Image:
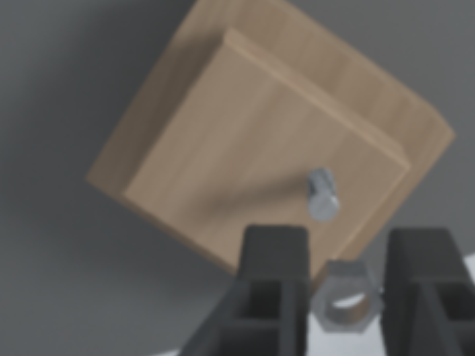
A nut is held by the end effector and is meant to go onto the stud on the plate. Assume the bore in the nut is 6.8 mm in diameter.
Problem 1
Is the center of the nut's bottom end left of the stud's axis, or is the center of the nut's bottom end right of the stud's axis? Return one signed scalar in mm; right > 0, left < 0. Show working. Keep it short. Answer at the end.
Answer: Leading end at (343,287), stud at (323,208)
Gap along the axis ≈ 30.9 mm
Pushed straight on, it lands at (333,204)
Its miss has a component of 10.5 px right
Scale that way ≈ 5.23 px/mm
Offset = 10.5 / 5.23 = 2.0 mm
Answer: 2.0
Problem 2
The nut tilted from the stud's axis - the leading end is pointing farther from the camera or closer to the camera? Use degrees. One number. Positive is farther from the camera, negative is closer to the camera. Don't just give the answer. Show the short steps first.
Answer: If it were straight, the nut would be seen about 31° from end-on
It's seen about 31° from end-on
Its tail end leans 31 - 31 = 0°
Answer: 0
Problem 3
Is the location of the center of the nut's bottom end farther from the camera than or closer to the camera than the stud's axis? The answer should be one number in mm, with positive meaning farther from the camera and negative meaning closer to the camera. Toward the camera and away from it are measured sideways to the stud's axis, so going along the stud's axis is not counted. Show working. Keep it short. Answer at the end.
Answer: Leading end at (343,287), stud at (323,208)
Gap along the axis ≈ 30.9 mm
Pushed straight on, it lands at (333,204)
Its miss has a component of 3.1 px closer to the camera
Scale that way ≈ 4.78 px/mm
Offset = 3.1 / 4.78 = 0.6 mm
Answer: -0.6
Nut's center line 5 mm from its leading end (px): (346,305)
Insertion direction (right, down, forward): [0.03, -0.31, 0.95]
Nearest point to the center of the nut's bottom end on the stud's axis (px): (330,292)
